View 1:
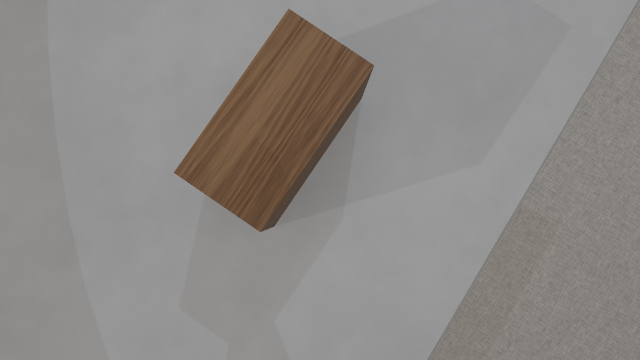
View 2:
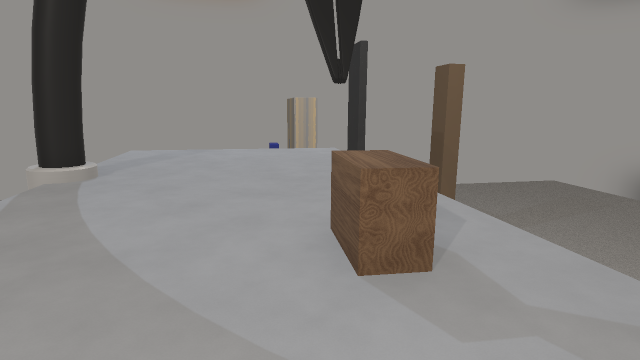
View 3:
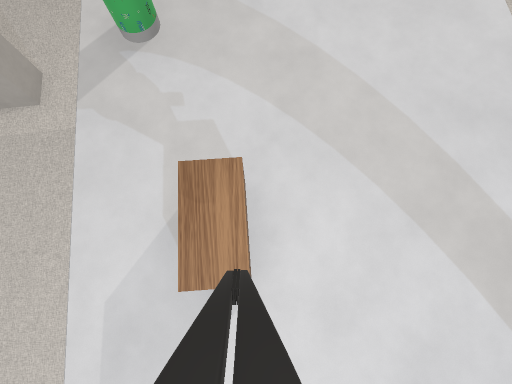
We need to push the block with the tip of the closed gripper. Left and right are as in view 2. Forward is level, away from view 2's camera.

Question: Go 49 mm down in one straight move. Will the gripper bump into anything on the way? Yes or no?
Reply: No
